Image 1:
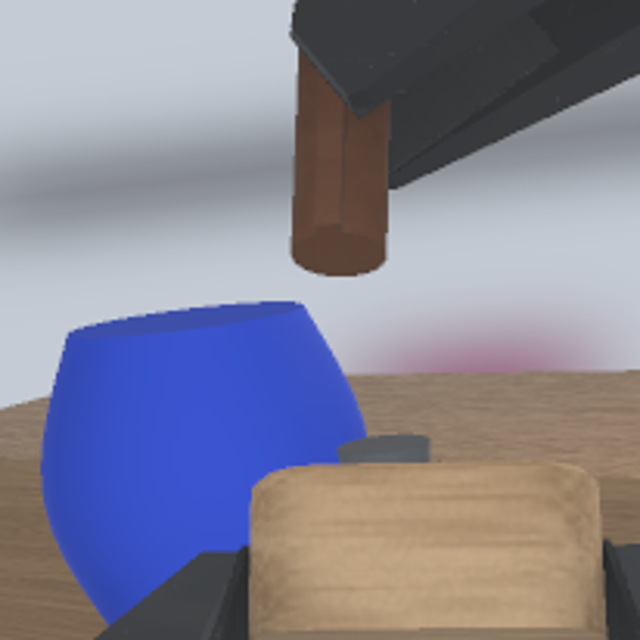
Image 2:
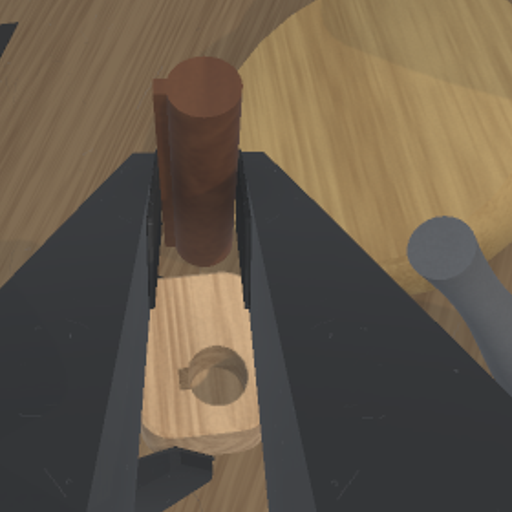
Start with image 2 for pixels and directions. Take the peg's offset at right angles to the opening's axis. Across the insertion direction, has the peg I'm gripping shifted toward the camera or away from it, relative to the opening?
It has shifted away from the camera.
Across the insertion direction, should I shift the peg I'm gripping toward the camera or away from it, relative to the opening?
I should shift it toward the camera.
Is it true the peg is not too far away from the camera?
No
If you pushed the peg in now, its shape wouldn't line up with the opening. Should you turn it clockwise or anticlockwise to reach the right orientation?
Turn it anticlockwise.
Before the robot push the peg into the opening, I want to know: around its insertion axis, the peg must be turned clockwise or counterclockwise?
Counterclockwise
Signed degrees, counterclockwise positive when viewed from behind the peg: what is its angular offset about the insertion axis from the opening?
-6
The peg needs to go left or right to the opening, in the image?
Right
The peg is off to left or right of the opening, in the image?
Left
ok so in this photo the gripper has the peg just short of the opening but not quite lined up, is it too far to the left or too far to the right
too far to the left
